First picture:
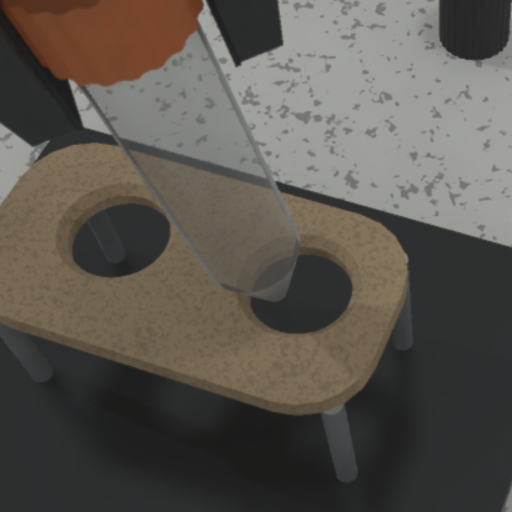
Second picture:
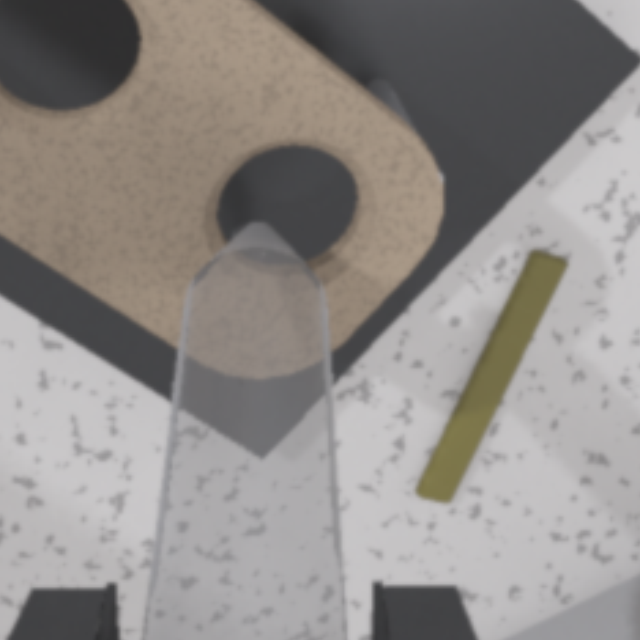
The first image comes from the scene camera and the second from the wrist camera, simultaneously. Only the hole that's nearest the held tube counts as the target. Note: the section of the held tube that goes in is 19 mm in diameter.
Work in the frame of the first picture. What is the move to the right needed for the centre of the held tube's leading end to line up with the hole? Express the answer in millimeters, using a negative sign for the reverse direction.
5.0

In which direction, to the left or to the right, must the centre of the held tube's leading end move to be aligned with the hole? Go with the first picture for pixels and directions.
Right

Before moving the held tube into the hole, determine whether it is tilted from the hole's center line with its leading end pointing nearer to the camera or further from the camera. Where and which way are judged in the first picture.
Further

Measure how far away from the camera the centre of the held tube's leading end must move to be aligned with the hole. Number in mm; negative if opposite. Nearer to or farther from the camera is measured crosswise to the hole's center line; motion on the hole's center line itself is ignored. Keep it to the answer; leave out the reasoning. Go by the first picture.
1.9

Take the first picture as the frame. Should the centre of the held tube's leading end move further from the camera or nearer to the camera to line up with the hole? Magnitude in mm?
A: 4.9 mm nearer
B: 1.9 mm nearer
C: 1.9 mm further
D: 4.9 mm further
C

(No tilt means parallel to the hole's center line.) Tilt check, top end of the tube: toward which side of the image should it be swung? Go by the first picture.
Right
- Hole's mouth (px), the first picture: x=299, y=284
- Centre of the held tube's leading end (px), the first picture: x=275, y=291
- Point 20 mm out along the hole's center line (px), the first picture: x=285, y=225
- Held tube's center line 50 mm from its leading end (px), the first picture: x=190, y=142
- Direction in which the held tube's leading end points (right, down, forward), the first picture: [0.11, 0.40, 0.91]
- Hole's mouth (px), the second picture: x=291, y=218
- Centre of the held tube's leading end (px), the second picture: x=258, y=235
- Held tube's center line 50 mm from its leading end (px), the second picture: x=249, y=503
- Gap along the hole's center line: 2.1 mm
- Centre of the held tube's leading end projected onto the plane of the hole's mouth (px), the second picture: x=256, y=228
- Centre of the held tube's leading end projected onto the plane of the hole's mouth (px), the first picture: x=277, y=297

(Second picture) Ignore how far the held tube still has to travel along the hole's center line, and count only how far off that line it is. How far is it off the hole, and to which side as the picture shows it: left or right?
5.4 mm to the left
